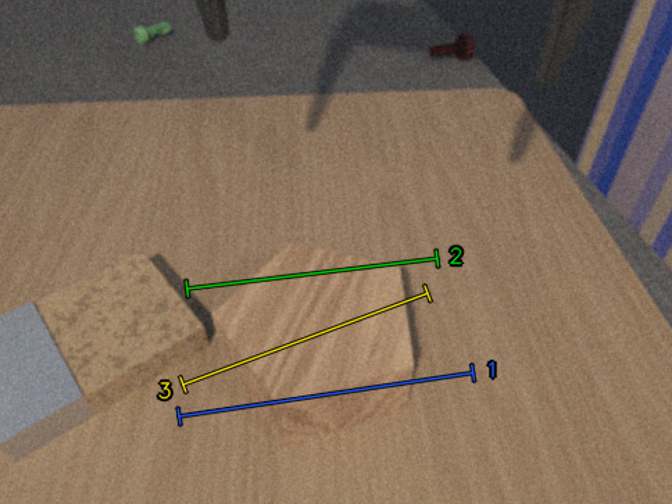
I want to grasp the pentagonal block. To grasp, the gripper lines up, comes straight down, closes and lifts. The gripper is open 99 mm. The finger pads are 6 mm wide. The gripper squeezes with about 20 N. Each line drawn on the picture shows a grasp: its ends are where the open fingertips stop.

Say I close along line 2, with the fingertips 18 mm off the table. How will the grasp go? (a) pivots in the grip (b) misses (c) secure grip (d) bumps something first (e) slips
e
